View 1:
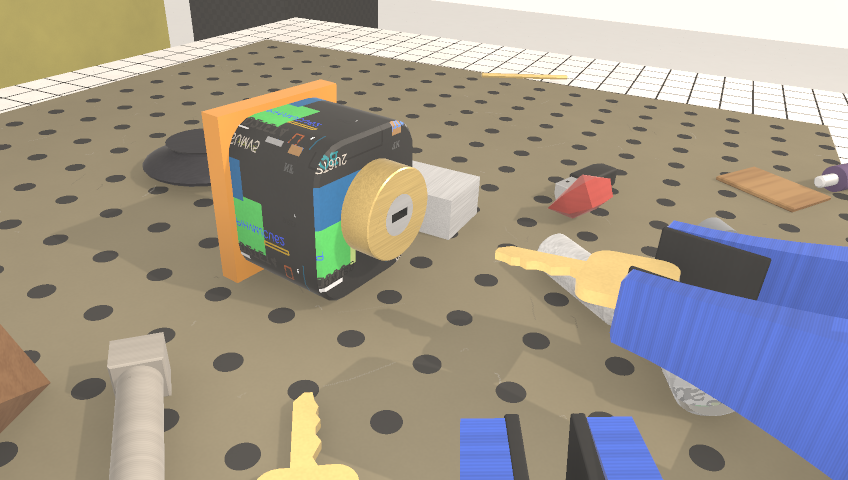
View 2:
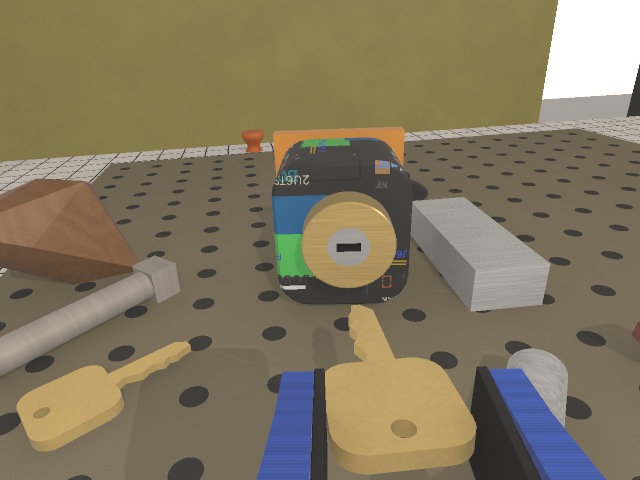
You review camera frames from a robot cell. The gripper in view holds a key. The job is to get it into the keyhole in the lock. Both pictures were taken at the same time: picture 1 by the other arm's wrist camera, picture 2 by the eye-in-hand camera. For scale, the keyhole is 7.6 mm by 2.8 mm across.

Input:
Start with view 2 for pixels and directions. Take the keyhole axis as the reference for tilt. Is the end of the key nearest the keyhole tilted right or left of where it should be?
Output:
left

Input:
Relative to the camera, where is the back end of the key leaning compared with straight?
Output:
Toward the camera

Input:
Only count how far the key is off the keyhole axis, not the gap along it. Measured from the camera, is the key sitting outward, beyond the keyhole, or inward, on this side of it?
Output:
Outward

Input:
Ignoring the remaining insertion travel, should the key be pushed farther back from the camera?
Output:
No.

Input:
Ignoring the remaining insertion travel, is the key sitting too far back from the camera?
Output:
Yes.
